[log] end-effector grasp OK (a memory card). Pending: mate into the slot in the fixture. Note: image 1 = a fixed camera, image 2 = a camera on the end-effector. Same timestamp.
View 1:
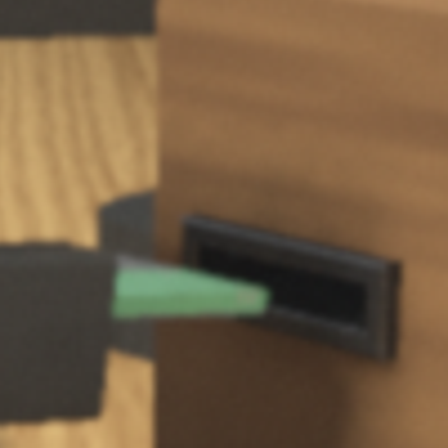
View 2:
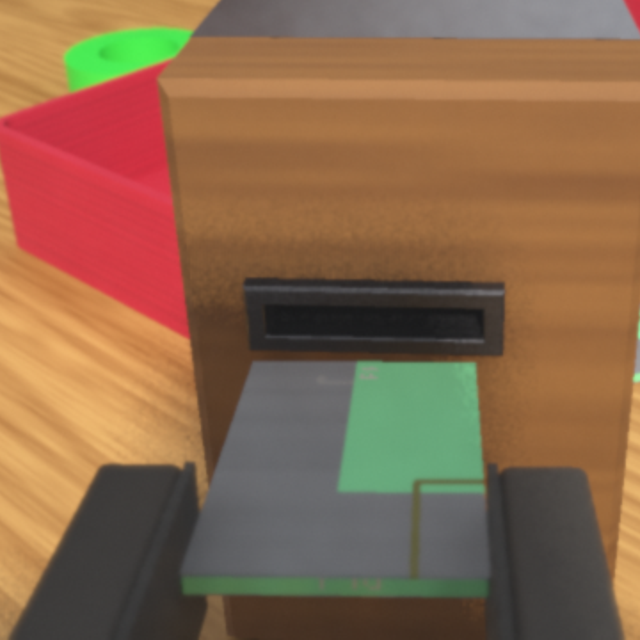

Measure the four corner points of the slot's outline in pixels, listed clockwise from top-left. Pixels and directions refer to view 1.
[193, 243], [366, 286], [365, 332], [193, 287]
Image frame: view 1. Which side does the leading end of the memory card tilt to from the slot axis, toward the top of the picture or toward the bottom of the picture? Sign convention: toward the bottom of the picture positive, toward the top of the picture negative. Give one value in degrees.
6
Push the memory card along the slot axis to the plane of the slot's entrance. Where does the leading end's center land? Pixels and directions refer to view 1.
[278, 265]
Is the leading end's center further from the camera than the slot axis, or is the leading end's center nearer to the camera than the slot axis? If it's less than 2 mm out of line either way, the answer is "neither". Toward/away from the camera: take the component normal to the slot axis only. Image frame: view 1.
neither
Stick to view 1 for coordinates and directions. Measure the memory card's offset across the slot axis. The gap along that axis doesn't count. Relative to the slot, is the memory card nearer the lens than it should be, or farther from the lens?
Nearer
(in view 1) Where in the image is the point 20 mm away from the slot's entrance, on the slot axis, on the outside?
[114, 315]
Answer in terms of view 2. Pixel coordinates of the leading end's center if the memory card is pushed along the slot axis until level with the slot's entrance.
[373, 308]
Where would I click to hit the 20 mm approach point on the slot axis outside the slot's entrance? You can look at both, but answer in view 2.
[356, 437]
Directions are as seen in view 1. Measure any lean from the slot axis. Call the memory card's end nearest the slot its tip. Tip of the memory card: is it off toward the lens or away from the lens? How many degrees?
Away from the lens, 3°
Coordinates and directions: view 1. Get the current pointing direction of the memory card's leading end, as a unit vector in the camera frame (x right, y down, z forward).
[0.83, -0.12, 0.55]
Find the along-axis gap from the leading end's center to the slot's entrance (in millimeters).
11.7 mm
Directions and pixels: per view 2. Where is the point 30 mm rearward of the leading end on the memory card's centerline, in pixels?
[337, 568]
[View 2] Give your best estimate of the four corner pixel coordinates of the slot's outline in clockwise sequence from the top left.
[263, 305], [484, 309], [483, 341], [266, 336]
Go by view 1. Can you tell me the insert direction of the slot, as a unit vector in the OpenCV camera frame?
[0.85, -0.22, 0.48]
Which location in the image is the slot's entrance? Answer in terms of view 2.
[373, 323]
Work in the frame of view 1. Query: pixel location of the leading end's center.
[184, 281]
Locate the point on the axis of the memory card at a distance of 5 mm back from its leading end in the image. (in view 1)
[144, 283]
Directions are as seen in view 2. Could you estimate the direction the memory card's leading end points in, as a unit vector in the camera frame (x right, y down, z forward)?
[0.02, -0.30, 0.95]
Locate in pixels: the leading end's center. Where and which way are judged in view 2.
[364, 369]
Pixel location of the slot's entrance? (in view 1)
[277, 286]
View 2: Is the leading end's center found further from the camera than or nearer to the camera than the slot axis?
nearer
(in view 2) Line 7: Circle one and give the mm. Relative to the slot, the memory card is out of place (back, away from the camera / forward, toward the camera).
Forward, toward the camera, 2.1 mm
